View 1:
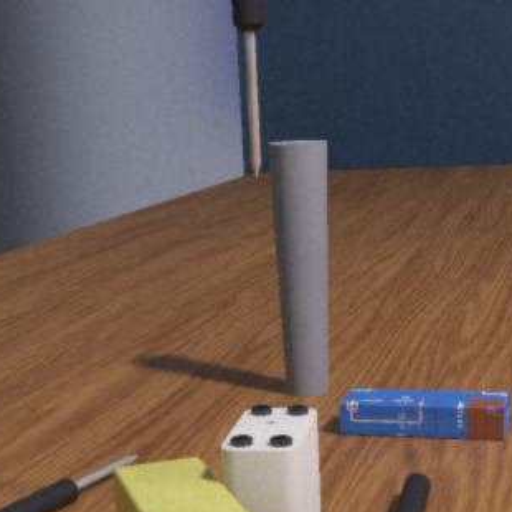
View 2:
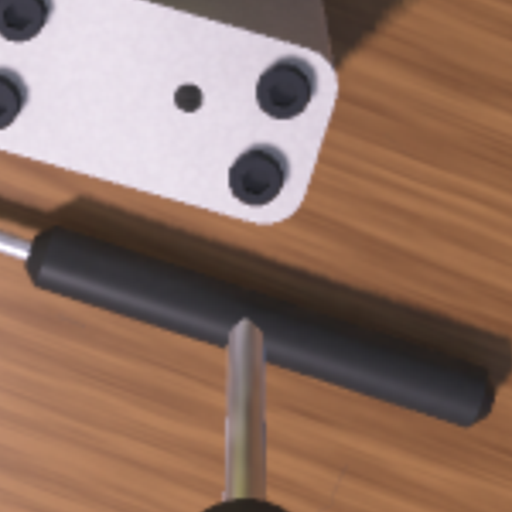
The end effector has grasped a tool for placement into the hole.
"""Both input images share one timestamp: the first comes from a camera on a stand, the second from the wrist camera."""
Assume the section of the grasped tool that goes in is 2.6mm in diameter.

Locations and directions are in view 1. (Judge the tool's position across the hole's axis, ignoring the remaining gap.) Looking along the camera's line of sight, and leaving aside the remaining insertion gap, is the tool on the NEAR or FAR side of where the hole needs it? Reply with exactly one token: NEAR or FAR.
FAR
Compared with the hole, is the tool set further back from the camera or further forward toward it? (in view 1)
Further back
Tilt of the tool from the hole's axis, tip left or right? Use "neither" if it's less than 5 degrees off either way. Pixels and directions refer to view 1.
neither
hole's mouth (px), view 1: (269, 422)
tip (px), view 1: (256, 177)
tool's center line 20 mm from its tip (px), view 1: (252, 96)
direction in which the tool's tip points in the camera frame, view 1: [0.05, 0.97, 0.24]
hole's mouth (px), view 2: (188, 98)
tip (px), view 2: (245, 320)
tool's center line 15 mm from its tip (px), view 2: (245, 402)
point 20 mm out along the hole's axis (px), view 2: (182, 152)
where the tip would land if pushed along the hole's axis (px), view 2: (245, 101)
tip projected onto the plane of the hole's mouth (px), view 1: (268, 416)
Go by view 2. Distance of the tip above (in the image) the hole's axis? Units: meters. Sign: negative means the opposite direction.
-0.0004
